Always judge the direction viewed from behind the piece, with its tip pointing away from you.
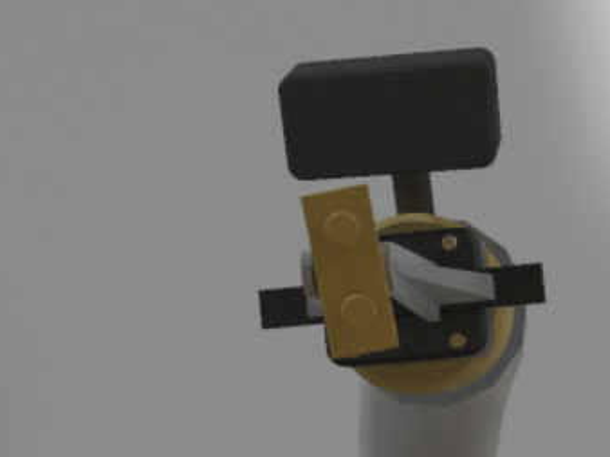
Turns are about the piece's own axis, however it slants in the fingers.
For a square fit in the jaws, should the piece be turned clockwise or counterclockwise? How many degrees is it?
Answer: Counterclockwise, 6 degrees
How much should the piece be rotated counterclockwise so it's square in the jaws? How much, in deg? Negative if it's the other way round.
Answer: +6
